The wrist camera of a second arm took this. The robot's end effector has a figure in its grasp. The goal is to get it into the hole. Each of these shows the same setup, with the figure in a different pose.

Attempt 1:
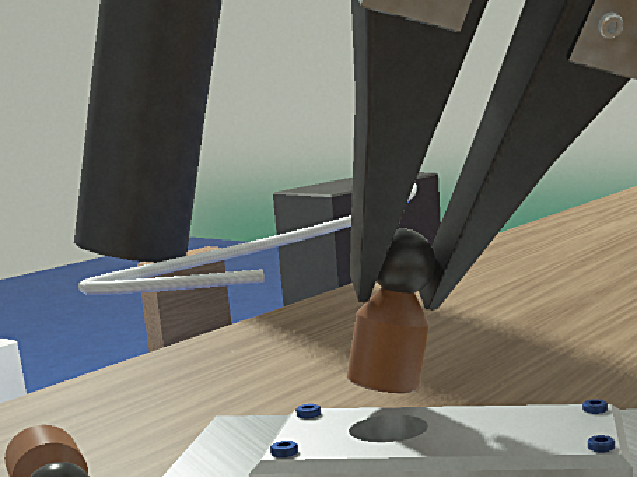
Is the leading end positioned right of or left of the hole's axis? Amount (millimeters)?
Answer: 1 mm left
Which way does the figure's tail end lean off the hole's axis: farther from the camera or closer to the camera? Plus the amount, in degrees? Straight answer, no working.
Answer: 5° farther
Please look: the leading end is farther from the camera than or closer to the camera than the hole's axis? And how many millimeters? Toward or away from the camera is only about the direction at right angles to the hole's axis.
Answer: 13 mm farther
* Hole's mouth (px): [388, 428]
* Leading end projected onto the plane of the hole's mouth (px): [384, 406]

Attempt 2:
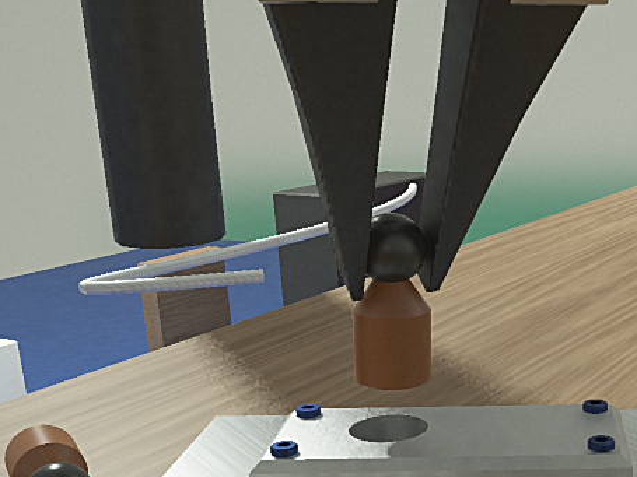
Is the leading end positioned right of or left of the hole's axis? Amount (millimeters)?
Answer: 2 mm right
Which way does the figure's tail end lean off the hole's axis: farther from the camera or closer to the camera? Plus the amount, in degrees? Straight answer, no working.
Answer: 1° farther
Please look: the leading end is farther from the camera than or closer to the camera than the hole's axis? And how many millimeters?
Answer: 1 mm farther
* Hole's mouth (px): [388, 428]
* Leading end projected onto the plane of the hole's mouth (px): [396, 425]

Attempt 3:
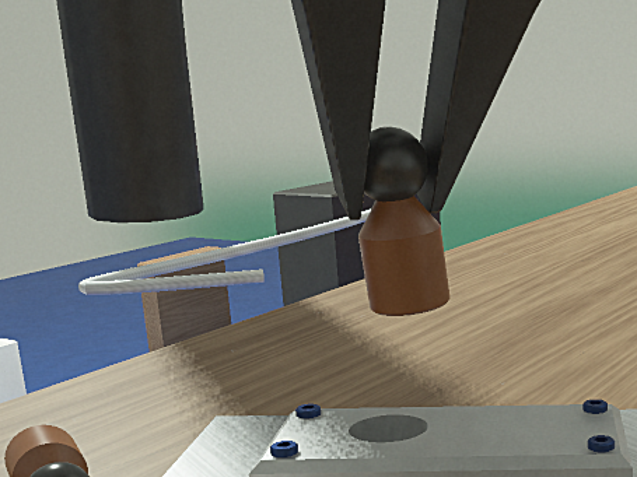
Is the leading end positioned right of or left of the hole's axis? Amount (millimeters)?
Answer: 6 mm right
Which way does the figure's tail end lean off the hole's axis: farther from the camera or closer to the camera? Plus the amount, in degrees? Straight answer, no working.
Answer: 2° closer
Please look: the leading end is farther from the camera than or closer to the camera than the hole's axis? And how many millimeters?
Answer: 5 mm closer
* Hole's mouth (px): [388, 428]
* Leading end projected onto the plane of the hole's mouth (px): [417, 434]
